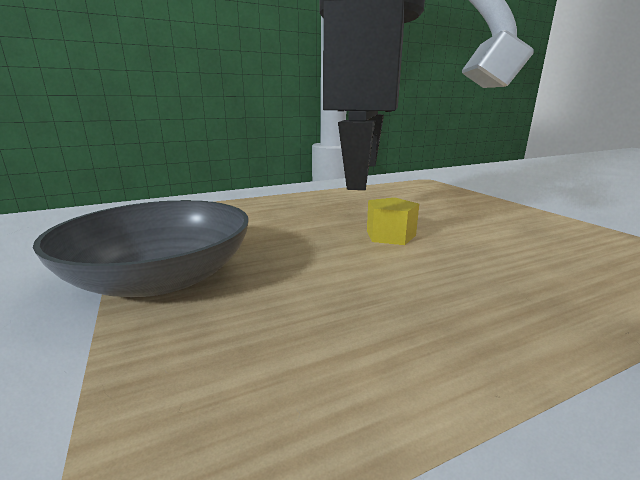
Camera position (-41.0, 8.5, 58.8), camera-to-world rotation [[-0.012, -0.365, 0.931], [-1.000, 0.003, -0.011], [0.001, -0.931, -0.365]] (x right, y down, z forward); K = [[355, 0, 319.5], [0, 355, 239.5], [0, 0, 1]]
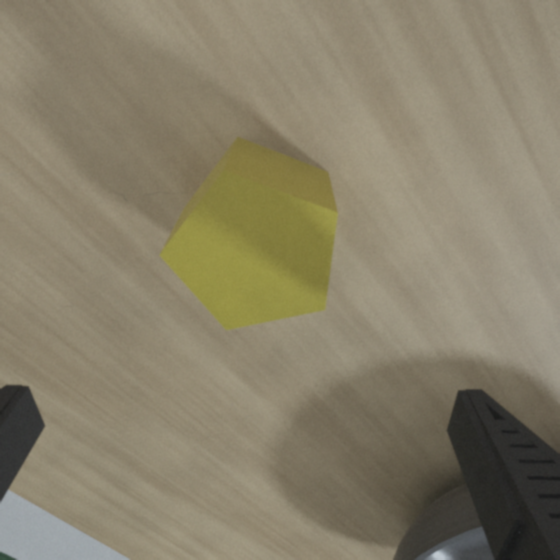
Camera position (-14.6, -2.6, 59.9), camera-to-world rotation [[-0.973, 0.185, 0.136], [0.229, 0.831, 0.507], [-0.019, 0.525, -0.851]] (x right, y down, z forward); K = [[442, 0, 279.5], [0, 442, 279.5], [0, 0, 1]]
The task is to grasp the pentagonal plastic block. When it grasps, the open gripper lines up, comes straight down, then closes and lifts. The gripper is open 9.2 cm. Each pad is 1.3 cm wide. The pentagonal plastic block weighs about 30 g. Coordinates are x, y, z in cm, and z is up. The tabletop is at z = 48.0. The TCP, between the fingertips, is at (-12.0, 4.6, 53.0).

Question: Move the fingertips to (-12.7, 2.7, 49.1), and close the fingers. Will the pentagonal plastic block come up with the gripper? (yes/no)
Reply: yes

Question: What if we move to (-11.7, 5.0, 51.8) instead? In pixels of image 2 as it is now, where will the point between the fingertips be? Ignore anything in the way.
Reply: (240, 383)
